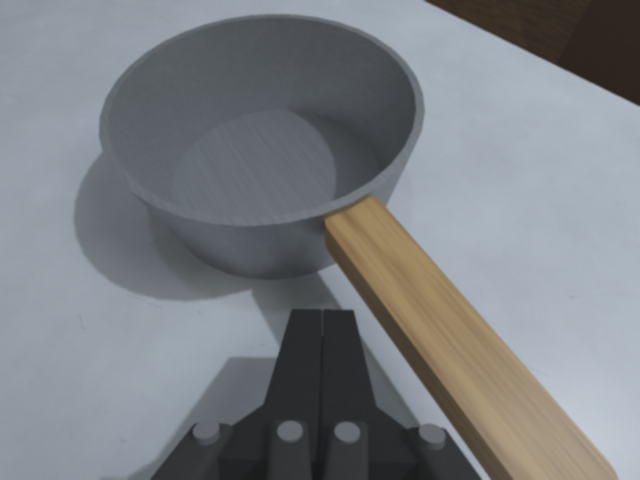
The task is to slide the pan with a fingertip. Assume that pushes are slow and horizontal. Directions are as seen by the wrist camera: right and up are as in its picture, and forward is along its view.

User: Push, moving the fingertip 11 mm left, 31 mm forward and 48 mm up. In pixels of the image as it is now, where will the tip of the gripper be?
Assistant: (295, 192)

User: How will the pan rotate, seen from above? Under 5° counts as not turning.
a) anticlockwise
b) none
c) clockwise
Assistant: b

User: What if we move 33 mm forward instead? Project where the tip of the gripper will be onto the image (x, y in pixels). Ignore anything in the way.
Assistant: (321, 312)

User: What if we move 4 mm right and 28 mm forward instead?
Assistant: (332, 314)

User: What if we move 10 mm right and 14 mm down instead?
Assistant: (354, 375)

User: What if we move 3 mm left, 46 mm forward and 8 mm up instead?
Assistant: (314, 288)

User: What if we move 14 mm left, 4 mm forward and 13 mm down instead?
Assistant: (281, 366)

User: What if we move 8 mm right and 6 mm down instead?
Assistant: (346, 351)
